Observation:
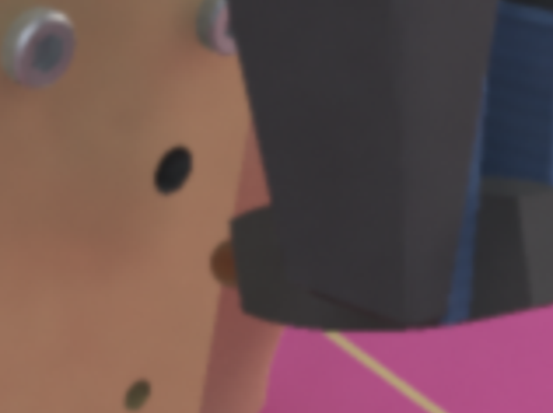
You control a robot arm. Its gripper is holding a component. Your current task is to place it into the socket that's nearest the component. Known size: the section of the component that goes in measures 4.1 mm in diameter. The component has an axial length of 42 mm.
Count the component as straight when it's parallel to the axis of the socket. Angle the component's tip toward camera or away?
toward
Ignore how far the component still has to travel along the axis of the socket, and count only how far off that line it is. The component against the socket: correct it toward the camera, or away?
toward the camera
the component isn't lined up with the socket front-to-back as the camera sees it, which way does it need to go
forward, toward the camera
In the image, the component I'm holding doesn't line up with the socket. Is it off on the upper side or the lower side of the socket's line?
lower
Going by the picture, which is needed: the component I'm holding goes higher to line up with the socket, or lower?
higher
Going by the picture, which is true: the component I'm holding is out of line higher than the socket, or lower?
lower
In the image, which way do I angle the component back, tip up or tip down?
Tip up
